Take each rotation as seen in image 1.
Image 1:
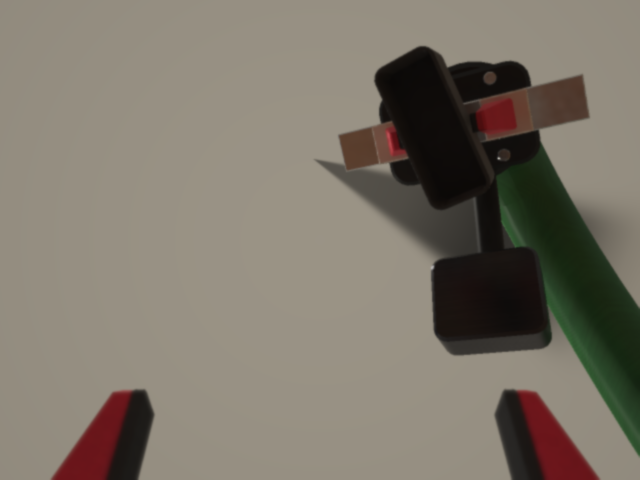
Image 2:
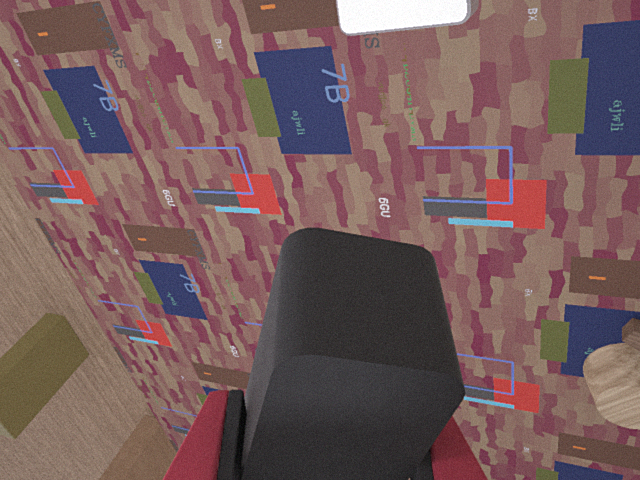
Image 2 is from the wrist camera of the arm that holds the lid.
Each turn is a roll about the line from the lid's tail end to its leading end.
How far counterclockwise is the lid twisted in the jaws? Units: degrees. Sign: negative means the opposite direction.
12.9
